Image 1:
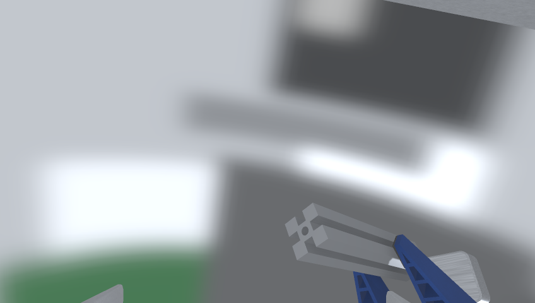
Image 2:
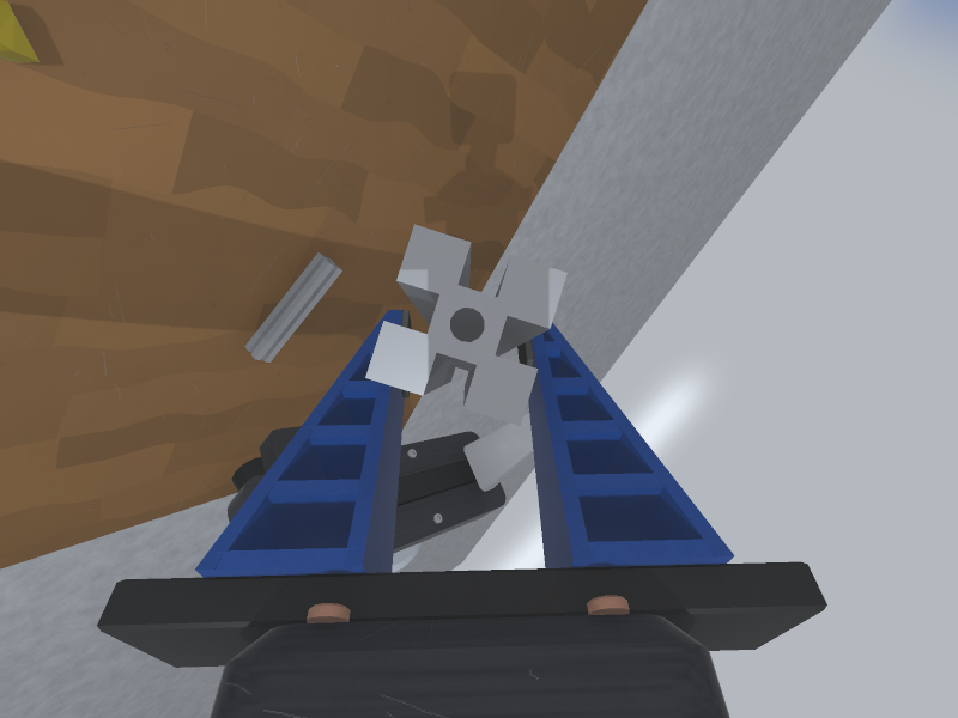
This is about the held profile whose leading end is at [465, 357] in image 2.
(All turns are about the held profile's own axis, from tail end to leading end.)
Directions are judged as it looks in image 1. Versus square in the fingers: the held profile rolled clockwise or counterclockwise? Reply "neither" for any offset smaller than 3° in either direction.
Counterclockwise

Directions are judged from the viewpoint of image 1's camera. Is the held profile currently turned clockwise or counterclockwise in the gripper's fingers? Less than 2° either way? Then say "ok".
Counterclockwise

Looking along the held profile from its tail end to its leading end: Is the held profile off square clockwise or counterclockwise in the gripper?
Clockwise

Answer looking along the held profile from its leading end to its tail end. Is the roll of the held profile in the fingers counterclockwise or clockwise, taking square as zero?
Counterclockwise

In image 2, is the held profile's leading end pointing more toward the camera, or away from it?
Away
